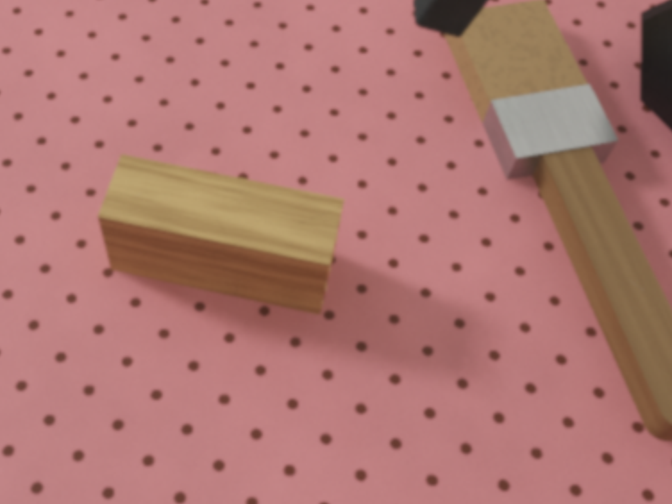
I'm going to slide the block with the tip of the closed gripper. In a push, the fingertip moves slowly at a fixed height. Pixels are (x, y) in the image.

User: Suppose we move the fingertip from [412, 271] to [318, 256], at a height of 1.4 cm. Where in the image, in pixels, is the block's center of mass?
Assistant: [222, 235]

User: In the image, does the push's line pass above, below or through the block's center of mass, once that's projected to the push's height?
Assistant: Through it

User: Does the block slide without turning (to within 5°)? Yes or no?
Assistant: Yes
